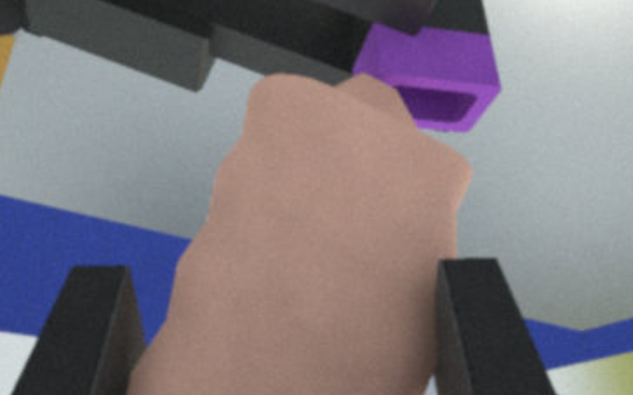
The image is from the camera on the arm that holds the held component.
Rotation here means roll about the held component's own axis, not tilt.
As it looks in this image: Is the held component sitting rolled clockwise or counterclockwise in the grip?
Clockwise
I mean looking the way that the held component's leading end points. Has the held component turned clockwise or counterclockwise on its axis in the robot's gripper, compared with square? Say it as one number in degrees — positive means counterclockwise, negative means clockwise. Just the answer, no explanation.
-24
